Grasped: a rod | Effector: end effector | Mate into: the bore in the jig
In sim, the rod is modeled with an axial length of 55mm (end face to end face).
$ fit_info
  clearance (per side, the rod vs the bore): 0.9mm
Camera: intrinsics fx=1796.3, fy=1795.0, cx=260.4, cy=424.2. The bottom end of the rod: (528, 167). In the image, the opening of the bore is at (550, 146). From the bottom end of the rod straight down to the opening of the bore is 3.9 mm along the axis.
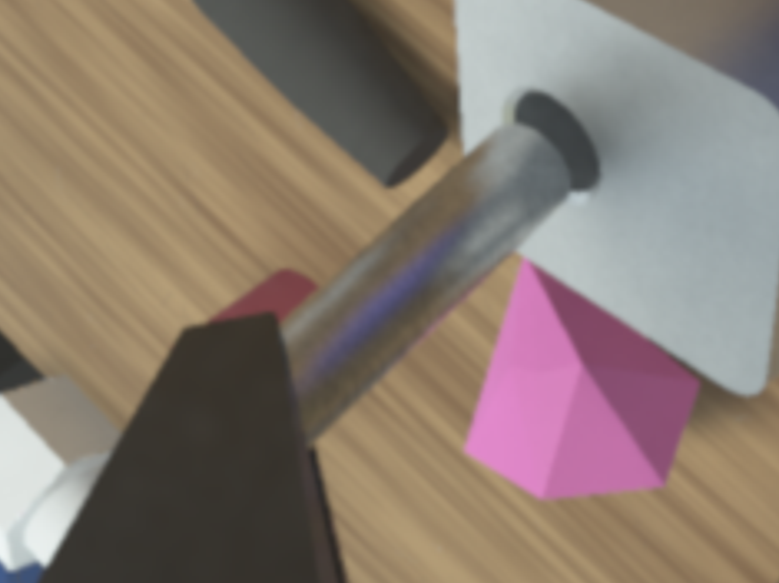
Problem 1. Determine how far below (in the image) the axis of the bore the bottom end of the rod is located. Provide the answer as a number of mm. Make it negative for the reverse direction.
+0.3
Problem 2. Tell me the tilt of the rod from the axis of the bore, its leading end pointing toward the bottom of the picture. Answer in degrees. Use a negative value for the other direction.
-5
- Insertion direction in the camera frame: [0.75, -0.56, 0.34]
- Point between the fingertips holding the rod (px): (252, 383)
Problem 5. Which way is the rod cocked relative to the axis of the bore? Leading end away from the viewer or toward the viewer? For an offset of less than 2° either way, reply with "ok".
Away
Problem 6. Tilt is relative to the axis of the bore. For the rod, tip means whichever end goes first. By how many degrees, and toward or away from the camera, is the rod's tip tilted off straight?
7 degrees, away from the camera.
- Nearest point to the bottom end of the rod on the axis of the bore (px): (524, 165)
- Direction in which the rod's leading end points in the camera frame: [0.65, -0.61, 0.45]
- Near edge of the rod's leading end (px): (554, 147)
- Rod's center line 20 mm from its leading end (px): (408, 278)
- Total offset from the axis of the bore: 0.5 mm
